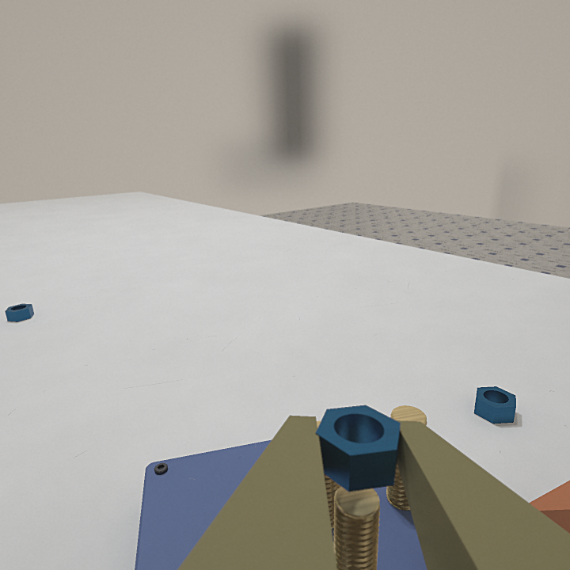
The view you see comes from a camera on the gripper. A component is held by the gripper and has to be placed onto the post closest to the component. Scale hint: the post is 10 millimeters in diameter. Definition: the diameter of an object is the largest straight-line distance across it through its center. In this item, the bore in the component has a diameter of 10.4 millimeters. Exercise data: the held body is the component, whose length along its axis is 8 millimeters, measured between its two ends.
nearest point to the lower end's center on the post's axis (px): (357, 466)
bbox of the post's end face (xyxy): [334, 480, 379, 516]
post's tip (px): (357, 497)
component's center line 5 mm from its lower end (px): (358, 442)
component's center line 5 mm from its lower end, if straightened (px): (357, 443)
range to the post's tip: 10.2 cm
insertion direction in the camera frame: [0.03, 0.95, 0.32]
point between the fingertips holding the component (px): (353, 427)
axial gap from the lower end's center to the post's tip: 8 mm
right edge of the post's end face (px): (379, 500)
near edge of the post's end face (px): (356, 516)

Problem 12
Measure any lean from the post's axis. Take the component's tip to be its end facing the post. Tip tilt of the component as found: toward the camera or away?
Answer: As found, the tip is tilted 4° toward the camera.

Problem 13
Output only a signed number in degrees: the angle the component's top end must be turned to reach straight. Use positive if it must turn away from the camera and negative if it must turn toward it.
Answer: -4
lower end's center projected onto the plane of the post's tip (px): (356, 493)
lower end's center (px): (357, 462)

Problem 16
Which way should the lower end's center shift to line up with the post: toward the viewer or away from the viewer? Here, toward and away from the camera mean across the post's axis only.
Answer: toward
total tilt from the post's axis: 4°
